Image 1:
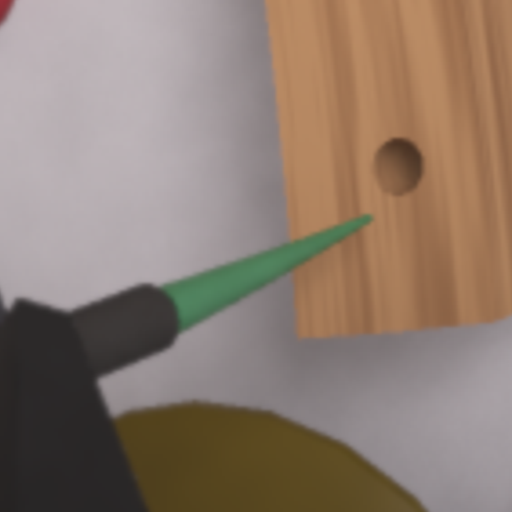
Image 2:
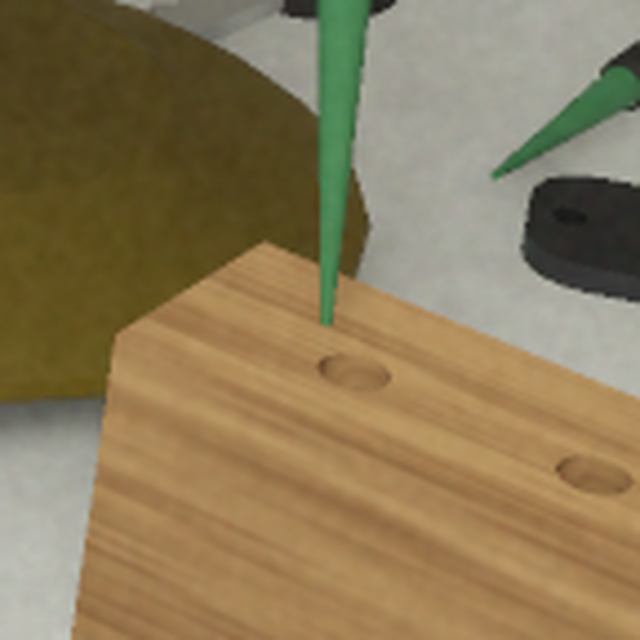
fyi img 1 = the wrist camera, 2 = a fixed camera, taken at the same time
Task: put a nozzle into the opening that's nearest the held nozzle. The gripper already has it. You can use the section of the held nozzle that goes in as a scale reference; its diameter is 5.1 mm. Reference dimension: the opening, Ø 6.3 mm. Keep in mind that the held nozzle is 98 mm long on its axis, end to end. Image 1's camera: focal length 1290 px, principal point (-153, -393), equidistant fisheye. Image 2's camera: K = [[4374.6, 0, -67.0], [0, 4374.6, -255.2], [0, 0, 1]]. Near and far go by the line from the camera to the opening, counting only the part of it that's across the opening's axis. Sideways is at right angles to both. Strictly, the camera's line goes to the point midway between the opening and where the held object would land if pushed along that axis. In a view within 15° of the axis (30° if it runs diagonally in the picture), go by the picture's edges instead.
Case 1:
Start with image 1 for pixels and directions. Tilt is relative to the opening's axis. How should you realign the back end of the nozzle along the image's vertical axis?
Tilt it up
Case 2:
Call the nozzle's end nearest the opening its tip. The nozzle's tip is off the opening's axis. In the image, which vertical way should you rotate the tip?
Down
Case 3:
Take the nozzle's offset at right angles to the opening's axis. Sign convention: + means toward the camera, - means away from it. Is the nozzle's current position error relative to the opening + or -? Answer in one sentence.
The error is -.
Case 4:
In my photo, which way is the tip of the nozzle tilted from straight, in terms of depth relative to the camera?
Toward the camera
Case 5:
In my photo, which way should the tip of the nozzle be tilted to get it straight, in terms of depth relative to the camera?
Away from the camera
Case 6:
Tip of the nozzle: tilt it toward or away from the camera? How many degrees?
Away, 7°
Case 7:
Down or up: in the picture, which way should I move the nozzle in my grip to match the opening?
up
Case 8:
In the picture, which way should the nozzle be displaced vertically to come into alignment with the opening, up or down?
Up
